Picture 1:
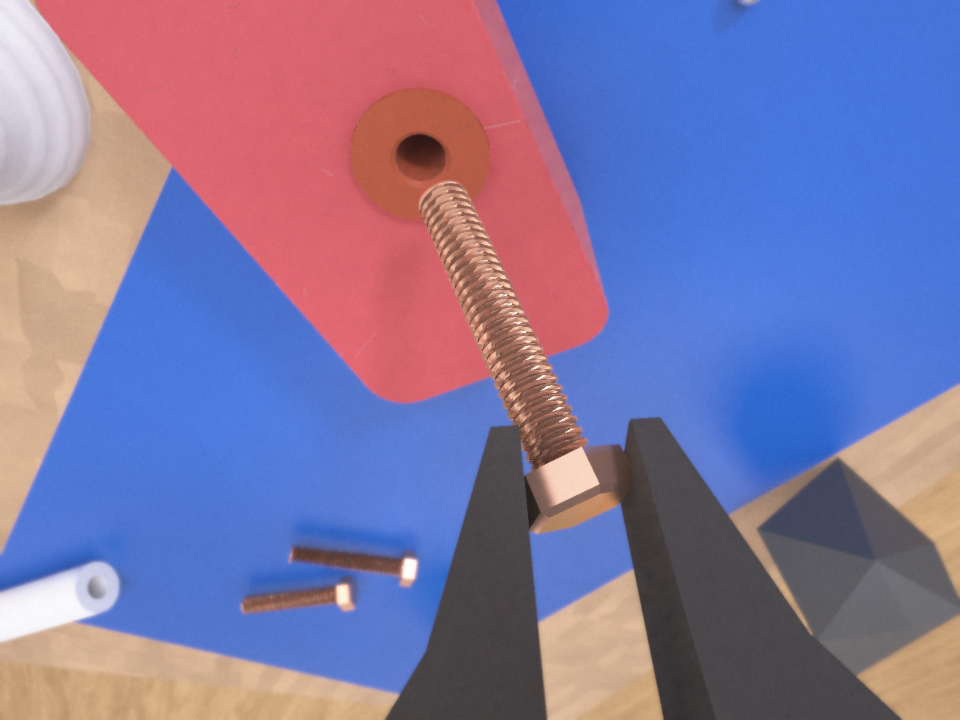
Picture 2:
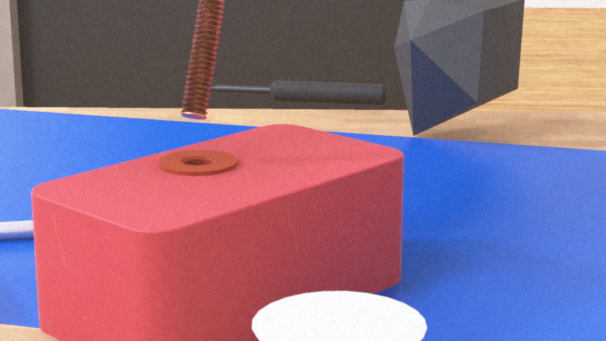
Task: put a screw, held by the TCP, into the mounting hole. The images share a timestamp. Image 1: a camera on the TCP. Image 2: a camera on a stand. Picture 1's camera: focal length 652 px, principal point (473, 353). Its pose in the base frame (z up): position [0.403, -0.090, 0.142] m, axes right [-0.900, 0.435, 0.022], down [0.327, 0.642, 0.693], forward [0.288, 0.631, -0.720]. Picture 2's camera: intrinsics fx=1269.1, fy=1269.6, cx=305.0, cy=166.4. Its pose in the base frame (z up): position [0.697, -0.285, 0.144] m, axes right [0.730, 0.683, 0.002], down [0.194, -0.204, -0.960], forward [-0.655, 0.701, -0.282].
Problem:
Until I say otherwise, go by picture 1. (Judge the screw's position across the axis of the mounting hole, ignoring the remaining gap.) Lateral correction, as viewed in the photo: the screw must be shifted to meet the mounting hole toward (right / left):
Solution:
Left
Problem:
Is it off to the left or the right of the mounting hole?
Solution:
right
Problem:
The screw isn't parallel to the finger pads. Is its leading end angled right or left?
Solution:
left
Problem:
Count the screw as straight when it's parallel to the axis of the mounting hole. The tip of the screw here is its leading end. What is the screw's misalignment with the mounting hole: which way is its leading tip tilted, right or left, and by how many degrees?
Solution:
Left, 21 degrees
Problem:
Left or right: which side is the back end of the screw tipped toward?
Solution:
Right
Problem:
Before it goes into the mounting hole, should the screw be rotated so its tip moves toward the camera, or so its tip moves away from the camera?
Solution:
It should be rotated so its tip moves away from the camera.
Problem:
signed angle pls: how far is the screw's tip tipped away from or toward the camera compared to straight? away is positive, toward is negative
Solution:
-15°
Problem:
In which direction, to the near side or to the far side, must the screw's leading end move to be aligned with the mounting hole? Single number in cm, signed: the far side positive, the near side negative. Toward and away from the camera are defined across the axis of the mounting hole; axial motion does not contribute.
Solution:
0.04
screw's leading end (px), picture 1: (441, 198)
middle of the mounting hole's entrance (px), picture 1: (420, 160)
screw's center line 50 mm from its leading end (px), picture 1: (580, 500)
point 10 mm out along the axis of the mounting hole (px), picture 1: (418, 191)
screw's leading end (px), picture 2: (193, 117)
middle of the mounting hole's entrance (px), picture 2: (198, 160)
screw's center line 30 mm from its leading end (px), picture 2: (209, 17)
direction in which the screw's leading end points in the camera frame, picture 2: [-0.14, 0.98, -0.14]
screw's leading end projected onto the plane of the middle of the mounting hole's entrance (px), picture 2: (194, 157)
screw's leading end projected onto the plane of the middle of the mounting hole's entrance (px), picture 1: (442, 160)
